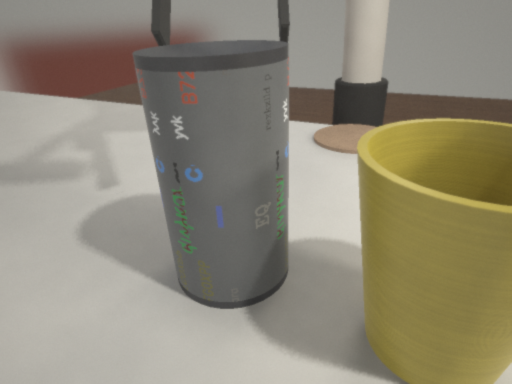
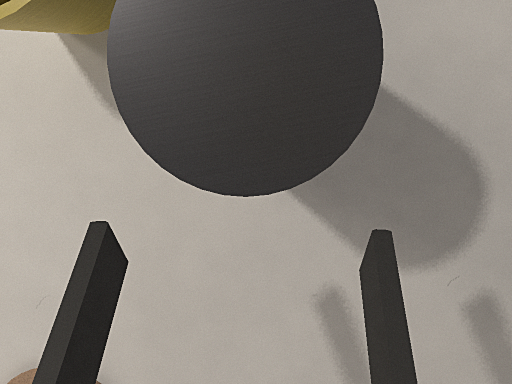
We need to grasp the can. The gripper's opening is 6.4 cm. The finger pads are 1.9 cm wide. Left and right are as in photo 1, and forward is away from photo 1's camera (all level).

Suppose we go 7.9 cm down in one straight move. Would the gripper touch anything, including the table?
No.
